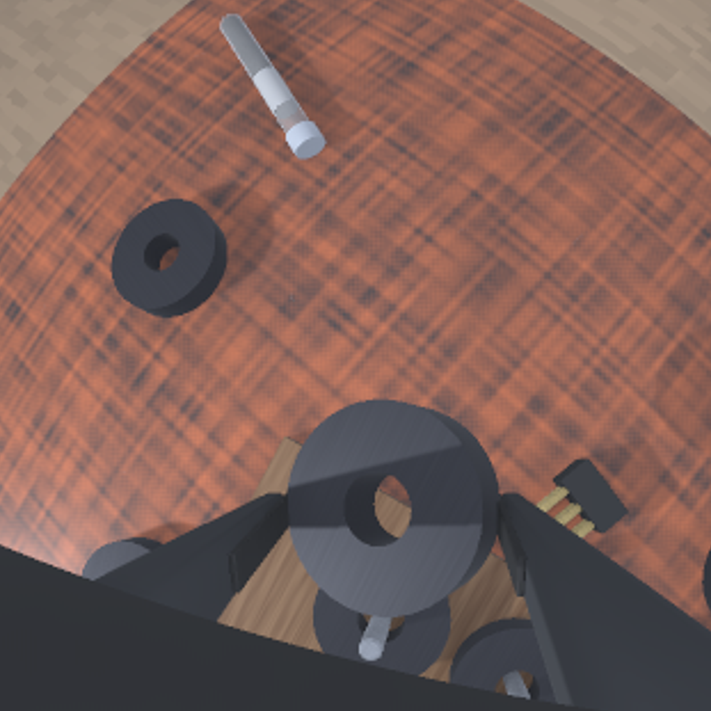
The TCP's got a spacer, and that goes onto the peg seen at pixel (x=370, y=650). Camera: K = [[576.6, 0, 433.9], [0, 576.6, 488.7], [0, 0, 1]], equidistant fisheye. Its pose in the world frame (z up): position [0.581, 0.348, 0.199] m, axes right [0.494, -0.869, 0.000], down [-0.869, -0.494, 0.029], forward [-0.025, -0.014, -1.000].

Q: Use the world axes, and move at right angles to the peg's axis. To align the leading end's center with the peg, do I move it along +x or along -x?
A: -x

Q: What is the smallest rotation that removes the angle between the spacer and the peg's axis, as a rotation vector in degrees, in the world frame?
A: [18, 11, 0]

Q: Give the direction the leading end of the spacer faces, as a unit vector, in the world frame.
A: [0.19, -0.30, -0.93]
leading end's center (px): (404, 504)
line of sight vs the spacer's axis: 24 deg

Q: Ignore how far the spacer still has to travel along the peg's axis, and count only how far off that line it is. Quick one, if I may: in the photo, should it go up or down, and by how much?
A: Down, 43 mm

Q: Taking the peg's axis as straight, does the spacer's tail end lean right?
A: no

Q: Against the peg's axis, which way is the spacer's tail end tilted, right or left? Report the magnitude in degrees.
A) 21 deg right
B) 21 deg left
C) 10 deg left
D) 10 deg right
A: B

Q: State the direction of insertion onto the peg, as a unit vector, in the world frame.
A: [0.00, 0.00, -1.00]
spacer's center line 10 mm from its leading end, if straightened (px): (402, 507)
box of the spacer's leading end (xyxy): [320, 406, 500, 602]
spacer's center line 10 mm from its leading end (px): (386, 507)
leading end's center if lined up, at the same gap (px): (362, 672)
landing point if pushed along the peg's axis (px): (408, 501)
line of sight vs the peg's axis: 19 deg
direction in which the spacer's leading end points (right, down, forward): [0.36, -0.04, 0.93]
